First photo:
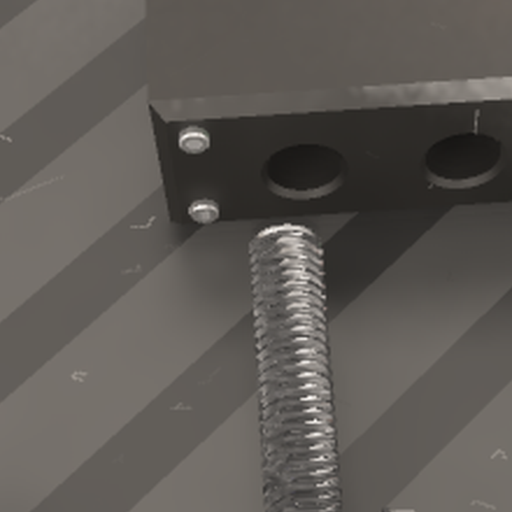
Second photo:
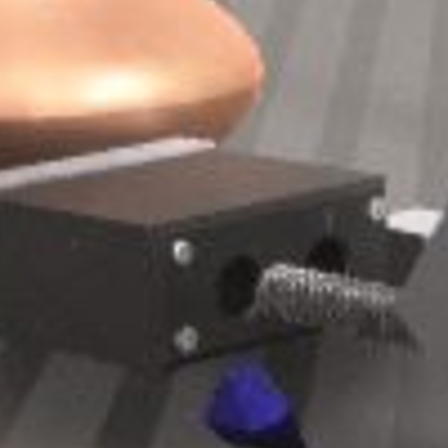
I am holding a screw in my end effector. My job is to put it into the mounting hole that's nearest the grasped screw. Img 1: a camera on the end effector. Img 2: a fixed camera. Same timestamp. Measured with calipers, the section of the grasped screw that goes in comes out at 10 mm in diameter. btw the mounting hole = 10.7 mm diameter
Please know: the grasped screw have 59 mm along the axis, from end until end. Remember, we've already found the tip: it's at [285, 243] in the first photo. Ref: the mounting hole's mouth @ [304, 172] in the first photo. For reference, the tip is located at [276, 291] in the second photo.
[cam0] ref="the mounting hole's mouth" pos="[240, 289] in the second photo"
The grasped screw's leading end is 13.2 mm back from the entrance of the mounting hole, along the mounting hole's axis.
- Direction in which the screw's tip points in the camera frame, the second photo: [-0.70, -0.25, 0.67]

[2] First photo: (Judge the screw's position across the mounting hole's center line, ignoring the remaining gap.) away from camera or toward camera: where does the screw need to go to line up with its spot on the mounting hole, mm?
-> away from camera, 2.0 mm
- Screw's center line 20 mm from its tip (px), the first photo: [294, 372]
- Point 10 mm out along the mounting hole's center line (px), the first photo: [309, 231]

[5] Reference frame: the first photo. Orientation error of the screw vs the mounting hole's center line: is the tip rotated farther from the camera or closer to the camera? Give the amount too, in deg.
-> 1° closer

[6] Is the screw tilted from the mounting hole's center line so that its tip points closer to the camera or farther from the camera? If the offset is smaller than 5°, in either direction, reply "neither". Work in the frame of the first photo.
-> neither

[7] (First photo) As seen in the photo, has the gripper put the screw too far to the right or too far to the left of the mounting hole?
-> It has put it too far to the left.
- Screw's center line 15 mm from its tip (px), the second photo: [333, 303]
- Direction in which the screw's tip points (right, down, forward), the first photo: [-0.07, -0.91, 0.41]
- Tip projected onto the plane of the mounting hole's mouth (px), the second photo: [226, 281]

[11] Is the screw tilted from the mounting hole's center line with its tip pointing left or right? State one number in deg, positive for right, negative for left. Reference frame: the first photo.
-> 0
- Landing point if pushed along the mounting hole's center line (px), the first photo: [279, 165]
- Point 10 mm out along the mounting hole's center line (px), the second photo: [278, 296]
